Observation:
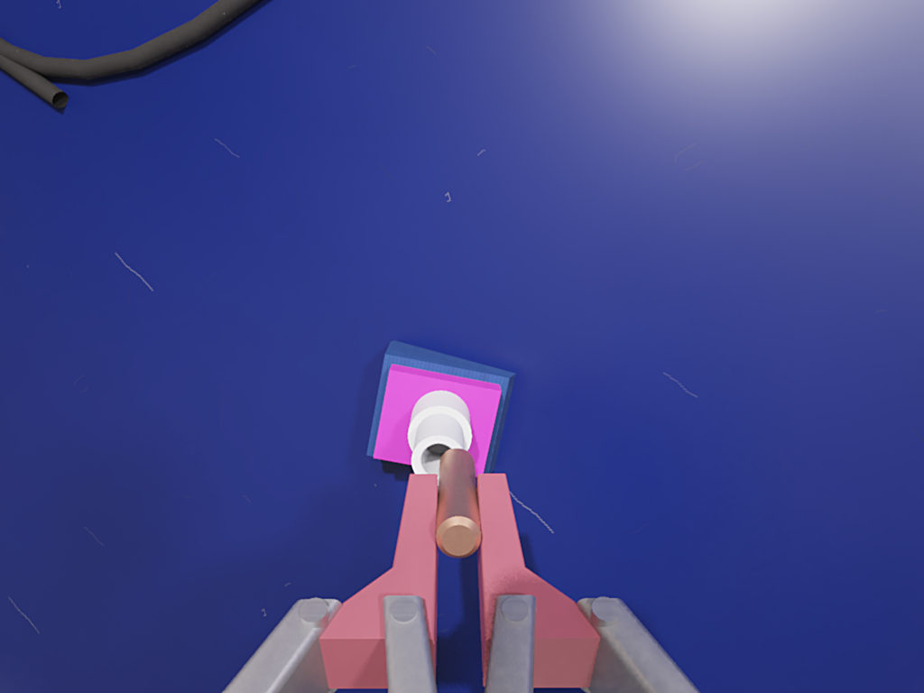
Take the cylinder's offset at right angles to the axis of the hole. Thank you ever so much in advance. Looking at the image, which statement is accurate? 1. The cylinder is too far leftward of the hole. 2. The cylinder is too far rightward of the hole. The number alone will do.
2
